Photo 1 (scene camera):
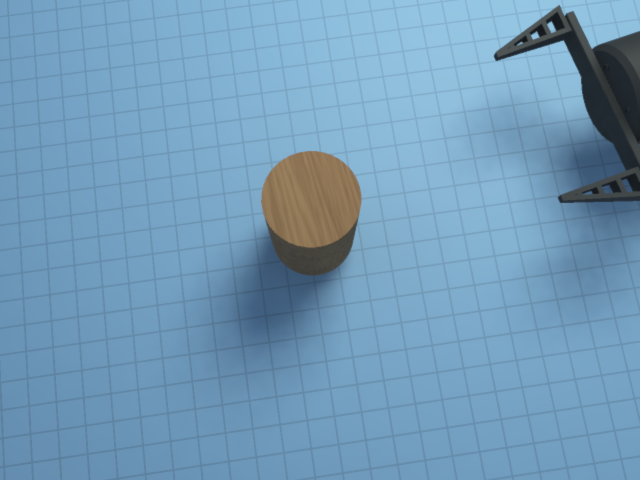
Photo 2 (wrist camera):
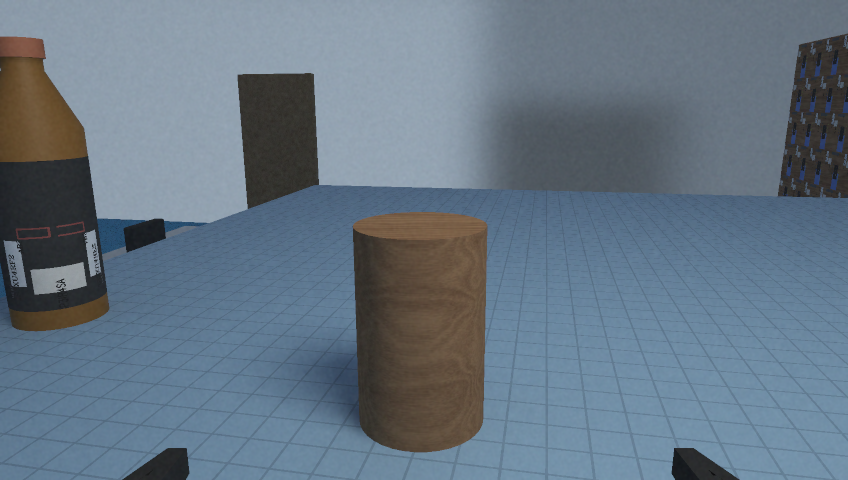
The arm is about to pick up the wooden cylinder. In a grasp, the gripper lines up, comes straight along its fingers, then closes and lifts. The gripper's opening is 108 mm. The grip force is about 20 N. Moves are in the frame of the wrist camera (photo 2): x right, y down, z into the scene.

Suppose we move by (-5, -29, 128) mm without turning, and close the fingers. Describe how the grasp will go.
It slips out as the fingers close.

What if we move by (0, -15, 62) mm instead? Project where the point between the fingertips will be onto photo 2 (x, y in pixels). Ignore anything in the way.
(427, 344)

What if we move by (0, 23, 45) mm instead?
(428, 479)
